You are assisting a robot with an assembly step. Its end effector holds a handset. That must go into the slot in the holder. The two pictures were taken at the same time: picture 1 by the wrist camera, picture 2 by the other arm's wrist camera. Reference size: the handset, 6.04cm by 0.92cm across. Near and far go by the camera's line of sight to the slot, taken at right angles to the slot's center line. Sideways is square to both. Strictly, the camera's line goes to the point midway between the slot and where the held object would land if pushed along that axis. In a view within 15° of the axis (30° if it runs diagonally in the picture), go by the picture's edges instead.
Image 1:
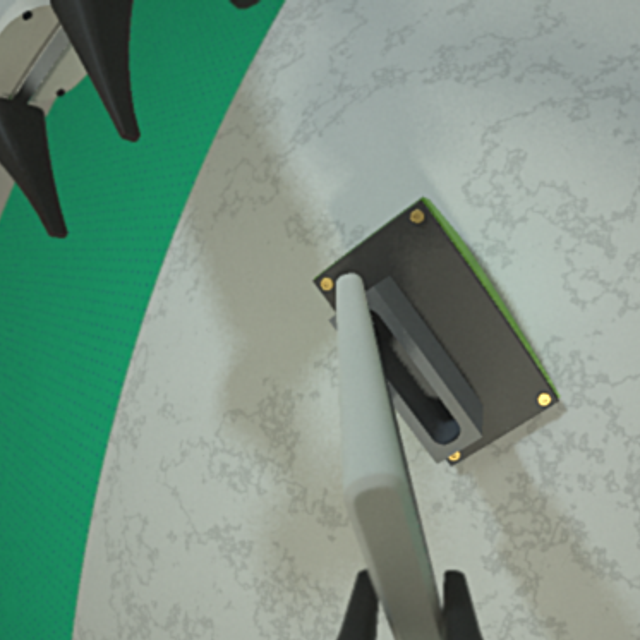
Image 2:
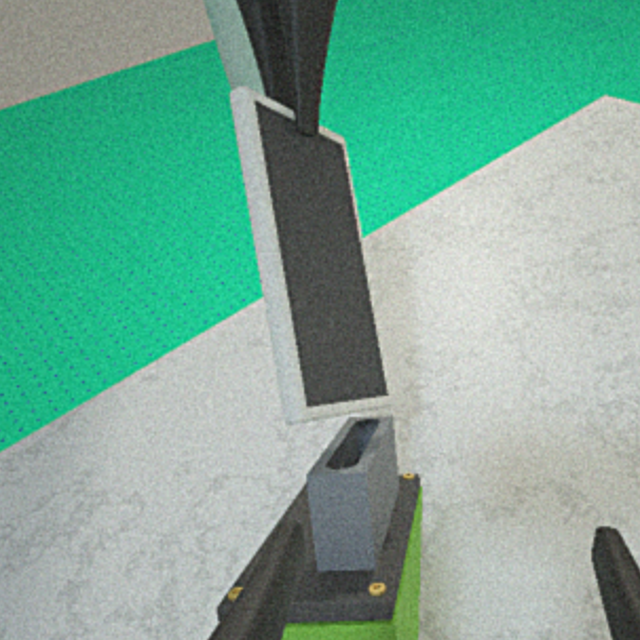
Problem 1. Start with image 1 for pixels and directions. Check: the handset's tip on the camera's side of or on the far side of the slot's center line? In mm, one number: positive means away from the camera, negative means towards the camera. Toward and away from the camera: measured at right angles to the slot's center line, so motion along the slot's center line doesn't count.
-6

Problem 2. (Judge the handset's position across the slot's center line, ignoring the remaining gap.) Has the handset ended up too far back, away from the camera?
No

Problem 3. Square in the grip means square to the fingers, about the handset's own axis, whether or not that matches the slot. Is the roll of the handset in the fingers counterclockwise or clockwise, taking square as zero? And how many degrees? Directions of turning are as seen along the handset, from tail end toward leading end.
counterclockwise, 12°

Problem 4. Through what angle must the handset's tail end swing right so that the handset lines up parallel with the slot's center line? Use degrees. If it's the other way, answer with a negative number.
-16

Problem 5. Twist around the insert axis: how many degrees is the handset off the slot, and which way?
24°, clockwise

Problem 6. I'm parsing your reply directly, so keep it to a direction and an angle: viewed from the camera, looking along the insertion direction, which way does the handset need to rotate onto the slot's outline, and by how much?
counterclockwise 24°

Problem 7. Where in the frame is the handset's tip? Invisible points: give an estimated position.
(367, 353)

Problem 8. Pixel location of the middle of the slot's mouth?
(406, 379)

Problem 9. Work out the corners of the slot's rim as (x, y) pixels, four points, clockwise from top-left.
(345, 323), (371, 304), (465, 433), (439, 449)

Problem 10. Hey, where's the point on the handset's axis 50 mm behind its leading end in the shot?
(378, 417)

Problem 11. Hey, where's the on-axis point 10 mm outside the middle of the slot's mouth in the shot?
(403, 386)

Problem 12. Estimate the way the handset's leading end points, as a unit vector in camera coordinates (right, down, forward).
[-0.13, -0.45, 0.88]

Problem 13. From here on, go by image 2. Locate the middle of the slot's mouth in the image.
(356, 440)

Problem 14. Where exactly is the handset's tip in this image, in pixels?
(345, 415)

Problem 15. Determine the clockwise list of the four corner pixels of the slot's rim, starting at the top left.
(356, 419), (382, 418), (355, 468), (322, 469)

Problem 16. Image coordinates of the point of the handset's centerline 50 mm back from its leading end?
(323, 293)

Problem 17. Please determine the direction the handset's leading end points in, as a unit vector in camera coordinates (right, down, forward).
[0.18, 0.98, -0.06]

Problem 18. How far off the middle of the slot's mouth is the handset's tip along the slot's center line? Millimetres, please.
17 mm

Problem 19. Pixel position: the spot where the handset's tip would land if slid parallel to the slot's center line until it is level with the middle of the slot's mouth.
(349, 456)

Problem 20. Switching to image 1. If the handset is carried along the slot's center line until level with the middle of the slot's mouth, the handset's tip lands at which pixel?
(375, 342)

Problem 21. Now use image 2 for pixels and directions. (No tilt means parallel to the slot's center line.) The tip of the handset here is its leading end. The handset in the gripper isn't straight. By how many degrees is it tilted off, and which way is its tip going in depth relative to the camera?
16°, tip toward the camera
